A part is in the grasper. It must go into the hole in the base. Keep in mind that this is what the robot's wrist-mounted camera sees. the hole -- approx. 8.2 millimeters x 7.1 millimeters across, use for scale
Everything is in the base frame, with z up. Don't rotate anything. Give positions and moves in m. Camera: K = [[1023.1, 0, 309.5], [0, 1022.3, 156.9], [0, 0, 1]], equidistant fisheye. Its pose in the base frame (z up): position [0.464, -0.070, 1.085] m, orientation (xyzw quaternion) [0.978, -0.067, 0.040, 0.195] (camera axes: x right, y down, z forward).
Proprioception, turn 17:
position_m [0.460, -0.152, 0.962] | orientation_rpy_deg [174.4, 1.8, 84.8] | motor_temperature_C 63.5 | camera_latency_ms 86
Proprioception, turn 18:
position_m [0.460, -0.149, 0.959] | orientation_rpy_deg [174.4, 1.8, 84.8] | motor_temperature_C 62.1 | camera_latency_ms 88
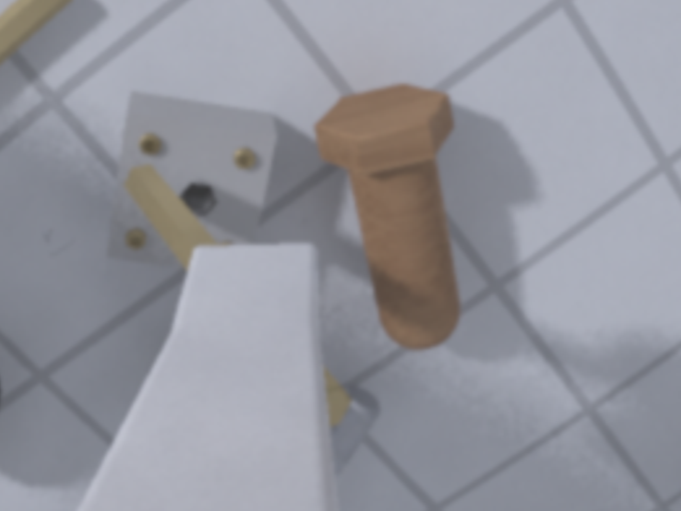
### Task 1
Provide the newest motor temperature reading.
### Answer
62.1 C

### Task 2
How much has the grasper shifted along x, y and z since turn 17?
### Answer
[0.000, 0.003, -0.003]

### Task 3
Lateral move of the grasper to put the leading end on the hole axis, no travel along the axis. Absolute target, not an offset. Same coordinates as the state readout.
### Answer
[0.469, -0.158, 0.959]
